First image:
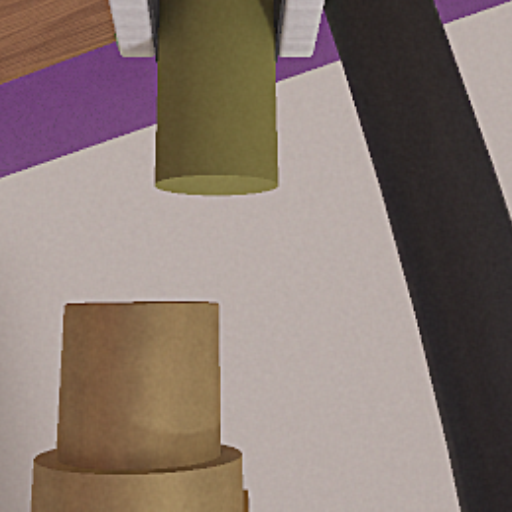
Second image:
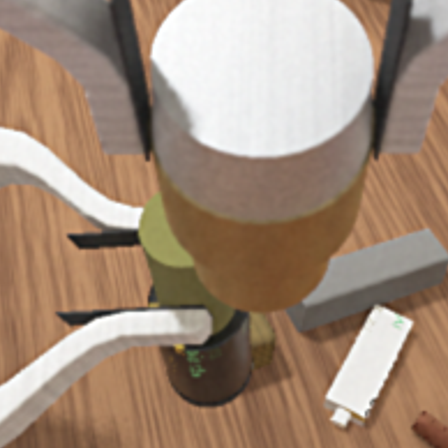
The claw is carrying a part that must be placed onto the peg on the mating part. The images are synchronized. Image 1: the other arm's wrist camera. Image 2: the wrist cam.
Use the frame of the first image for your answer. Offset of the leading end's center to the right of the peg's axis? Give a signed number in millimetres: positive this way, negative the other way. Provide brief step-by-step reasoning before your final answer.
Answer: Leading end at (142, 303), peg at (216, 186)
Gap along the axis ≈ 16.3 mm
Pushed straight on, it lands at (145, 201)
Its miss has a component of 70.5 px left
Scale that way ≈ 6.26 px/mm
Offset = 70.5 / 6.26 = 11.3 mm
Answer: -11.3
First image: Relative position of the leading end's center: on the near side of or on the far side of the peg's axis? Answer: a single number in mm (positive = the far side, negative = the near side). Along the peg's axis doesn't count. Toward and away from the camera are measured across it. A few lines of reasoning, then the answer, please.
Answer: The first image: leading end at (142, 303), peg at (216, 186)
The second image: leading end at (261, 247), peg at (184, 224)
Let g be the gap along the axis, d the offset away from the first image's camera, and s the offset to the right in the first image
s ≈ -11.3 mm
In the first image it looks 18.6 mm out along the axis: 0.99 g + 0.16 d + 0.01 s = 18.6
In the second image it looks 12.8 mm across the axis (right is positive): 0.96 d + 0.27 s = 12.8
Solving: g = 16.2 mm, d = 16.5 mm
Answer: 16.5
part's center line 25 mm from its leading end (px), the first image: (138, 478)
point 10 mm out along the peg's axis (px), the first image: (216, 255)
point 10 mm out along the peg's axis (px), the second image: (180, 202)
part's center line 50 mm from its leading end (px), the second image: (261, 88)
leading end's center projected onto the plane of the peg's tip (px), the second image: (261, 281)
